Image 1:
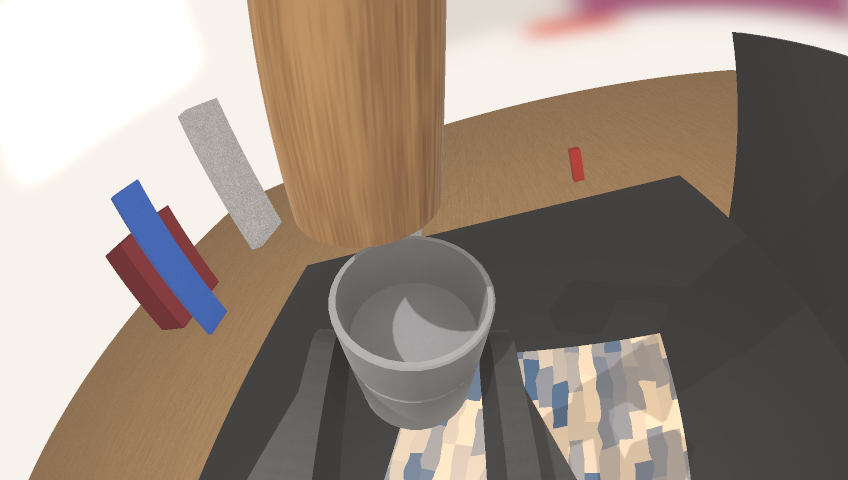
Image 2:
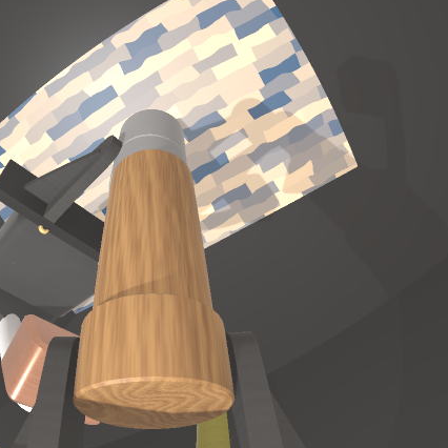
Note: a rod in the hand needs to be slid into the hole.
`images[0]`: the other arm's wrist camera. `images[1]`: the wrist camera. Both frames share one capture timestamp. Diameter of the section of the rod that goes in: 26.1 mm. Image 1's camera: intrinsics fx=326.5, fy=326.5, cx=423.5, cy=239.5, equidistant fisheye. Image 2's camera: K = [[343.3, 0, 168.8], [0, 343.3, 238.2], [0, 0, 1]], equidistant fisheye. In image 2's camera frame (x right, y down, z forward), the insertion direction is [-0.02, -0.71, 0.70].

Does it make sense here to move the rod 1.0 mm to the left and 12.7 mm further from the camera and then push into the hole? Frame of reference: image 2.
Yes. It's already straight, so go ahead.
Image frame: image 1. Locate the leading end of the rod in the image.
(366, 196)
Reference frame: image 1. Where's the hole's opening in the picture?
(411, 292)
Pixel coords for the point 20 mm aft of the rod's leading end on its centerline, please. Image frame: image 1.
(353, 83)
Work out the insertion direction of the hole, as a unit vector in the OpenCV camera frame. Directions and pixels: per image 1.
[0.00, 0.72, 0.69]
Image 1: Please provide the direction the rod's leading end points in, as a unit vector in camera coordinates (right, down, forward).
[0.00, 0.75, 0.66]
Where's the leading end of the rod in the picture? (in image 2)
(152, 185)
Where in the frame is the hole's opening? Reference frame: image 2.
(148, 191)
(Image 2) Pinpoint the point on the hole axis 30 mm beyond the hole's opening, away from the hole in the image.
(146, 250)
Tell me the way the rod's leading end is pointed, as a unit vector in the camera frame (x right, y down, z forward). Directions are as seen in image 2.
[-0.04, -0.69, 0.72]
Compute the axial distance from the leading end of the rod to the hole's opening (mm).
13.5
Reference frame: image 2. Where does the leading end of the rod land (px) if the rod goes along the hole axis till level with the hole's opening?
(153, 162)
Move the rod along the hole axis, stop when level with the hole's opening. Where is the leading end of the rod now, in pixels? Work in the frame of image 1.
(374, 251)
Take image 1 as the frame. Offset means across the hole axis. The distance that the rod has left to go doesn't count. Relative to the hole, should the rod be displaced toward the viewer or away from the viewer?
Toward the viewer
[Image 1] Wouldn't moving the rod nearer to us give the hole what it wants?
Yes
